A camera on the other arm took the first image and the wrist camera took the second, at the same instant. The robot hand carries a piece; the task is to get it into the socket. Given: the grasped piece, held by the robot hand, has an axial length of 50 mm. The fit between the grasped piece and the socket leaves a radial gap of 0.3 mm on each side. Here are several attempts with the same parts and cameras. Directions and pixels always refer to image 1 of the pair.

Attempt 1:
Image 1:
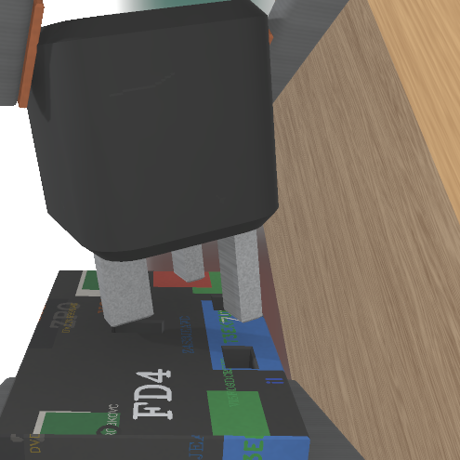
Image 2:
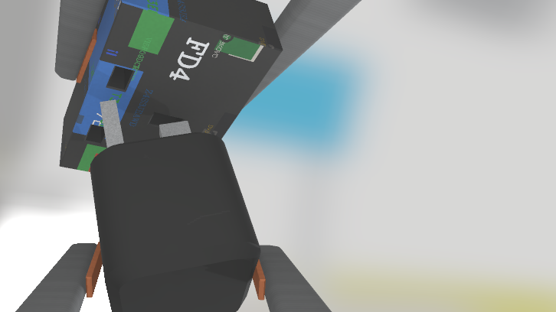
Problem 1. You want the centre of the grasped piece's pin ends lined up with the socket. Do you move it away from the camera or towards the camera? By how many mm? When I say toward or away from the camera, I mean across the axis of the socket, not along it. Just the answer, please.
towards, 1.9 mm
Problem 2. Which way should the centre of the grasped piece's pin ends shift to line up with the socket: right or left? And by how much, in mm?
right, 2.3 mm
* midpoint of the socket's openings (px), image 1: (179, 326)
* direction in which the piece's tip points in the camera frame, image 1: [0.12, 0.93, 0.35]

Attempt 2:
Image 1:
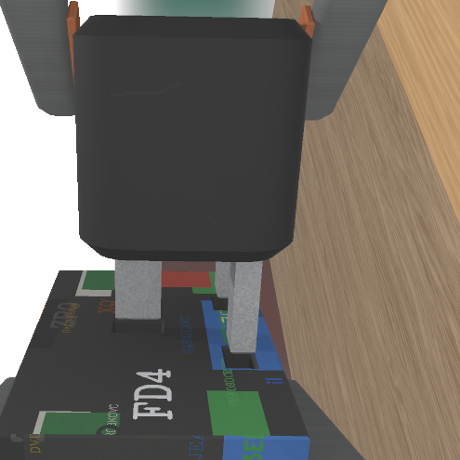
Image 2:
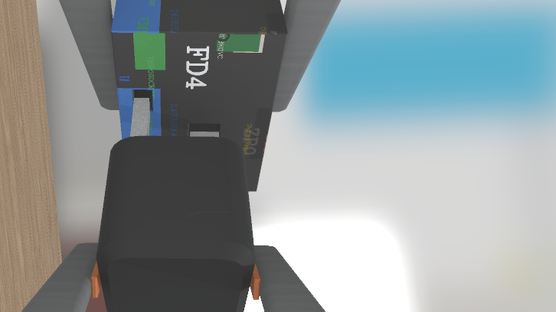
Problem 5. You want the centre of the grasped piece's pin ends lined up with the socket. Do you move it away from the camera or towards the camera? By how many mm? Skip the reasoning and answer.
0.0 mm
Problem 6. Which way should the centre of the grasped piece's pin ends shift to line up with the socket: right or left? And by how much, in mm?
0.0 mm
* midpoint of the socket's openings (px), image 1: (179, 326)
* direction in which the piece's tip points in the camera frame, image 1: [-0.02, 0.93, 0.35]
